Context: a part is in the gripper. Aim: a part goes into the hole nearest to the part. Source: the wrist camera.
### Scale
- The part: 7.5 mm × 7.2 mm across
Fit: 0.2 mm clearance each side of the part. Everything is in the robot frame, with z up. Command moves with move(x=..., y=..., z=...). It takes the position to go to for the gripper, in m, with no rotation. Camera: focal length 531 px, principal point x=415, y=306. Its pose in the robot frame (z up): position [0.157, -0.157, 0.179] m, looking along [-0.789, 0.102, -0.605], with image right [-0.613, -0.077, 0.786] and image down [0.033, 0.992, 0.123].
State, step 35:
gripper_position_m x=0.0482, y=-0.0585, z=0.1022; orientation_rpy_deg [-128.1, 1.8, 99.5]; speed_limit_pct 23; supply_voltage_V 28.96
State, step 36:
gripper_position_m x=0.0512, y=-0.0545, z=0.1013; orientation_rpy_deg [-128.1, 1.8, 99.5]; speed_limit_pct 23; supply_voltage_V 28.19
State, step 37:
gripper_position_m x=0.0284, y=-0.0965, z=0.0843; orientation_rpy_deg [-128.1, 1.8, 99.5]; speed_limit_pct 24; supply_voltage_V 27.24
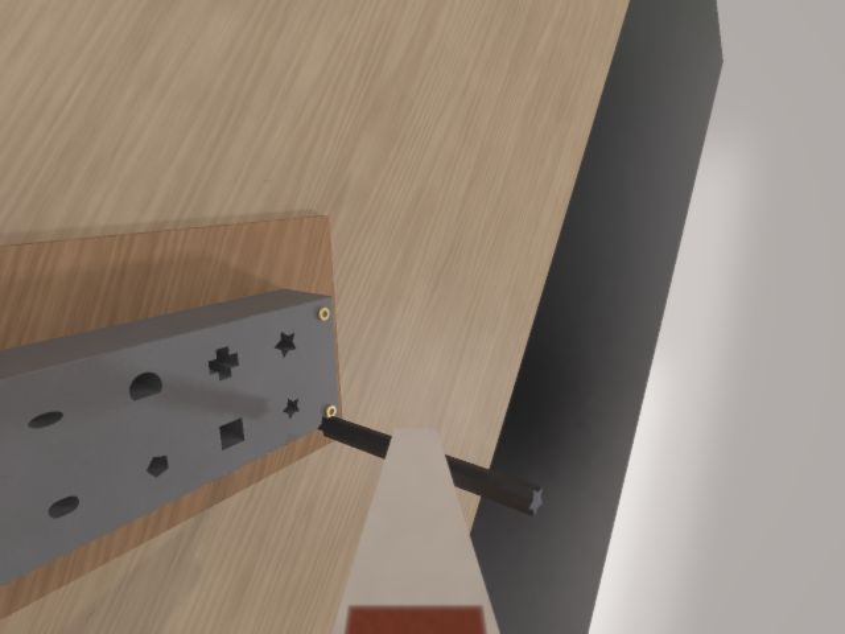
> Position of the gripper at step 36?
x=0.0512, y=-0.0545, z=0.1013
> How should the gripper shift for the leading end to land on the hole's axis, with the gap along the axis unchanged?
move(x=0.0326, y=-0.1001, z=0.0843)
